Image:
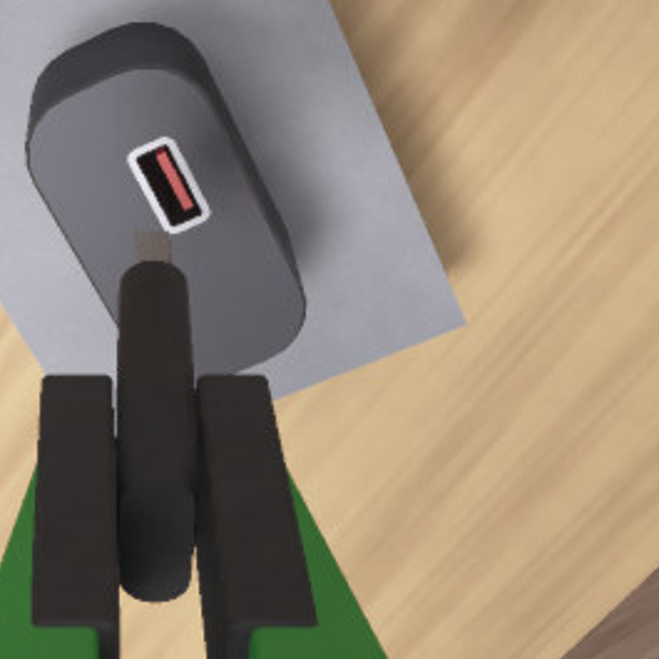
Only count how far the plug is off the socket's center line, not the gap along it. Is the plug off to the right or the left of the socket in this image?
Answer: The left
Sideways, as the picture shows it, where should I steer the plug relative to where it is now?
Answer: Further right
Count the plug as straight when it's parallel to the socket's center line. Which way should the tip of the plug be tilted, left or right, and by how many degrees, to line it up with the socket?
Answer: Left, 2 degrees
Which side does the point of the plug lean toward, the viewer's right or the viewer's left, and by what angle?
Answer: The viewer's right, 2°
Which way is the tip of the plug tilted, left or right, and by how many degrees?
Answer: Right, 2 degrees
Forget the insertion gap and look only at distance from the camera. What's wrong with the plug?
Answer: Too far from the camera.
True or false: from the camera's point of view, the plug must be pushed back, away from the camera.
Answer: False
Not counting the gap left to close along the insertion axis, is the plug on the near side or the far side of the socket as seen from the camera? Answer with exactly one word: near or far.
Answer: far
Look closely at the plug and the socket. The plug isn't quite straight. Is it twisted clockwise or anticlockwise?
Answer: clockwise
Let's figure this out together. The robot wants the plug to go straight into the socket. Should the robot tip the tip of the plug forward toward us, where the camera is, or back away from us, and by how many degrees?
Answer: Back away from us, 2 degrees.
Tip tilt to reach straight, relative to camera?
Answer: 2° away from the camera.
